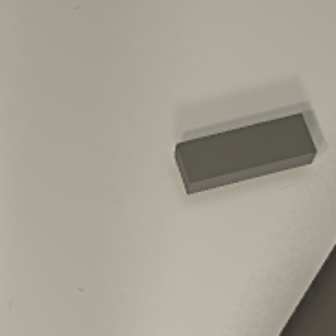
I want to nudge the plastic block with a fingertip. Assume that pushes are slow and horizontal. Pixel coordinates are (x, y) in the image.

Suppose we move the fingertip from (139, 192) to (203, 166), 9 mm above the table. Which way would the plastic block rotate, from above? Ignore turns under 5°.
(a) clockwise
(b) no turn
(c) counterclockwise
b
